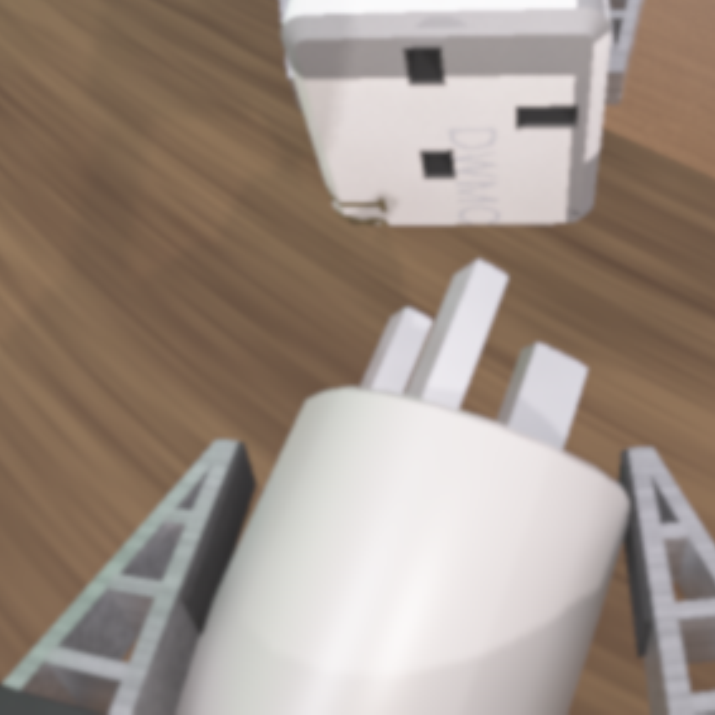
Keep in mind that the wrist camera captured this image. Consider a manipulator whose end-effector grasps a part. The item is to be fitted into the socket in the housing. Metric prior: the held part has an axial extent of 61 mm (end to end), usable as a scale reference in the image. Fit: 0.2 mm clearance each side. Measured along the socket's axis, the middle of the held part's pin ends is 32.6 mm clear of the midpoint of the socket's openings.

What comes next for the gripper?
Tilt the part's tail end 18.2 deg right and 2.5 deg towards the camera, pivoting on its leading end. Turn it 30.2 deg counterclockwise, as seen from its tail end. Shift the part 0.0017 m left and 0.0038 m towards the camera. Then slide it straight in.

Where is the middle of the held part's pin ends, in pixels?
[507, 330]

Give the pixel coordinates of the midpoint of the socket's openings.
[495, 118]

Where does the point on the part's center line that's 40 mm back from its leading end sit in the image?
[394, 628]

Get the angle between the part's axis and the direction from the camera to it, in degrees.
67.4 deg

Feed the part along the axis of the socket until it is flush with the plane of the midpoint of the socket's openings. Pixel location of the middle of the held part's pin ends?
[507, 134]

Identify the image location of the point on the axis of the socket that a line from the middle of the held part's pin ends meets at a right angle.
[494, 317]
